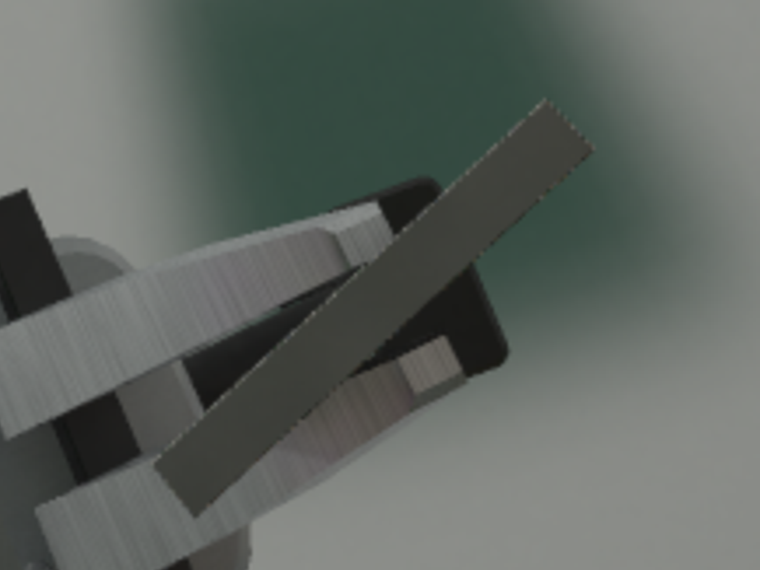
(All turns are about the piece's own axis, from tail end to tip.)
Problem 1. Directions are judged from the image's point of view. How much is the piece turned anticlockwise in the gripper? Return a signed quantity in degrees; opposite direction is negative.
16
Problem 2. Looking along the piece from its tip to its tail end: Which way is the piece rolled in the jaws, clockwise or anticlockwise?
anticlockwise
